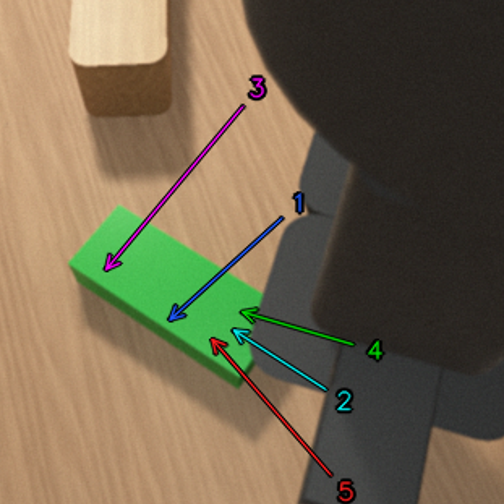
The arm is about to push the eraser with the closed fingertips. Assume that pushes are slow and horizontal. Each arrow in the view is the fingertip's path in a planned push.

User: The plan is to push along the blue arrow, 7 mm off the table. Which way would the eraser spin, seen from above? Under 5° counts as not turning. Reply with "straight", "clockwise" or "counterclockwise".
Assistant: clockwise
